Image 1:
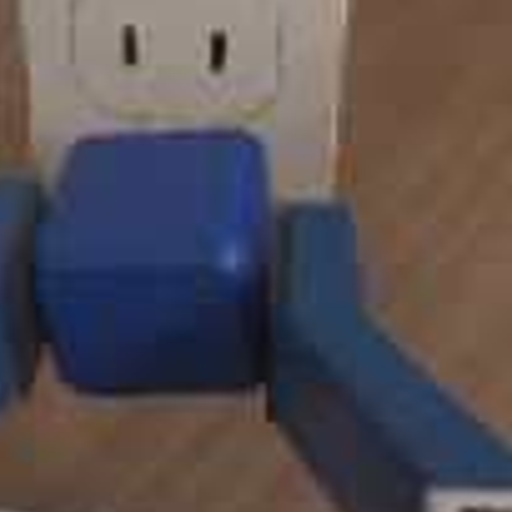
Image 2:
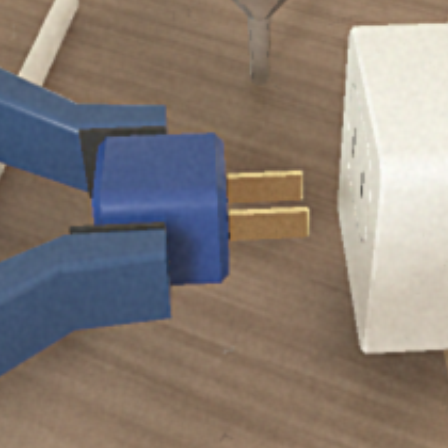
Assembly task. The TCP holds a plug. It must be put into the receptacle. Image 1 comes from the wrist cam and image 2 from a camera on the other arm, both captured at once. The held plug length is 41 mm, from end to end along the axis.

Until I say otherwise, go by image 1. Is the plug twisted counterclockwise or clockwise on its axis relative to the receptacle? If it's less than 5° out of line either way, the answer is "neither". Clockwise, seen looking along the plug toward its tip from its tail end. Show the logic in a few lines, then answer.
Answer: Across its tip, its midline runs from (142,133) to (243,127)
Matched to the receptacle, that would run from (141,126) to (243,133)
So it's rolled about 8° counterclockwise
Answer: Counterclockwise
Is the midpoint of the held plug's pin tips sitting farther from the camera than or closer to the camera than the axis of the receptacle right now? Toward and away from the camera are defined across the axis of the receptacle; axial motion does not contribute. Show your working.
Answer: Image 1: tip at (192,130), receptacle at (173,49)
Image 2: tip at (305,203), receptacle at (357,163)
Let g be the gap along the axis, d the offset away from image 1's camera, and s the offset to the right in image 1
s ≈ 5.4 mm
In image 1 it looks 10.0 mm out along the axis: 0.51 g + 0.86 d - 0.03 s = 10.0
In image 2 it looks 10.7 mm out along the axis: 0.99 g + 0.11 d - 0.08 s = 10.7
Solving: g = 10.6 mm, d = 5.5 mm
Answer: Farther
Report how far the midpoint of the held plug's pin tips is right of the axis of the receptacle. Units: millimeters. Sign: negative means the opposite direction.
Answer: +5.4
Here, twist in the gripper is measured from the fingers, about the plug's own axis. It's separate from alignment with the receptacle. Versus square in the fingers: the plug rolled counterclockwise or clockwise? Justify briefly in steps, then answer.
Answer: Across its tip, its midline runs from (142,133) to (243,127)
Square in the fingers, that would run from (141,126) to (243,133)
So it's rolled about 8° counterclockwise
Answer: Counterclockwise
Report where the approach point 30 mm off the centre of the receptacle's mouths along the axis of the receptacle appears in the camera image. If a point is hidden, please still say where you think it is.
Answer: (138,170)
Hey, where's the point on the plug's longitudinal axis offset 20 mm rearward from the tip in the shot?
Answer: (172,218)
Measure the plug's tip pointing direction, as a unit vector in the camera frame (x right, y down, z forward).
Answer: [0.01, -0.50, 0.87]
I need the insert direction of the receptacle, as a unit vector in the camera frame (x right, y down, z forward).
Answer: [0.01, -0.50, 0.87]
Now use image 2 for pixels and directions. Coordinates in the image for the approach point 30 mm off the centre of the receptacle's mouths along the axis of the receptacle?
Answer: (207,169)
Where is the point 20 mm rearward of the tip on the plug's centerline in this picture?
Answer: (206,207)
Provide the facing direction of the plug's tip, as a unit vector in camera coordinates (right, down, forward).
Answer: [1.00, -0.05, 0.05]
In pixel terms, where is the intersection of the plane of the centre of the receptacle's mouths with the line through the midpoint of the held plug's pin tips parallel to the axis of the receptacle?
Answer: (358,200)
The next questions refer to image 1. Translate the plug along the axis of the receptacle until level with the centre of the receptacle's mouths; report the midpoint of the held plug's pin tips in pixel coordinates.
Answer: (201,90)
